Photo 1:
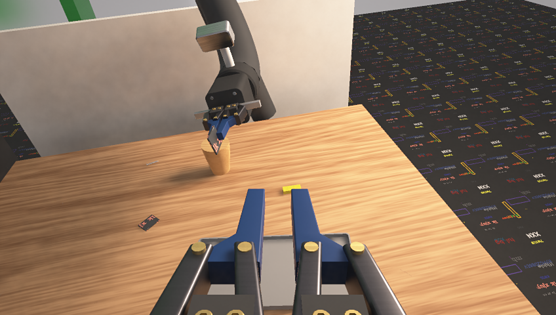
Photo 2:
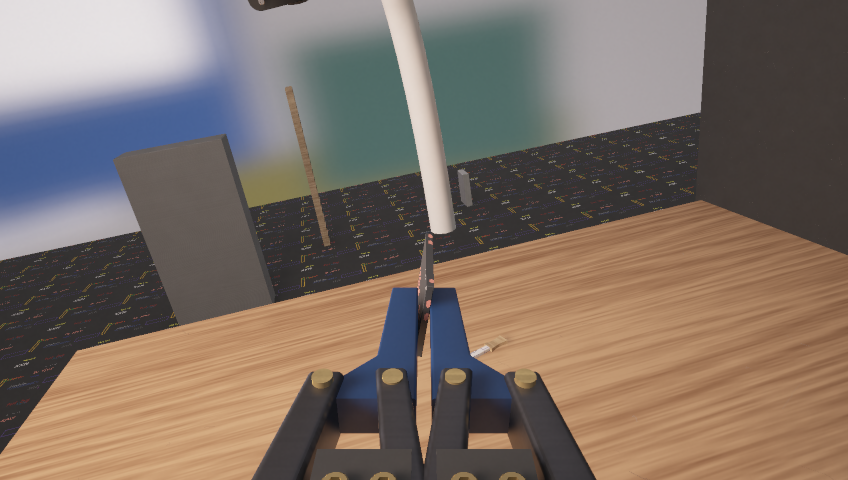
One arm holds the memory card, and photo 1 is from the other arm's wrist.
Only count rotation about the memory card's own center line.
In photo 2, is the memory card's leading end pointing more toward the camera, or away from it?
away

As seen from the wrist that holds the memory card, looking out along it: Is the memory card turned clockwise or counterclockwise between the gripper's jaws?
clockwise

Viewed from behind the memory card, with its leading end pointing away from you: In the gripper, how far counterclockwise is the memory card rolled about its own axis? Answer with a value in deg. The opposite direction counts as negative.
-8
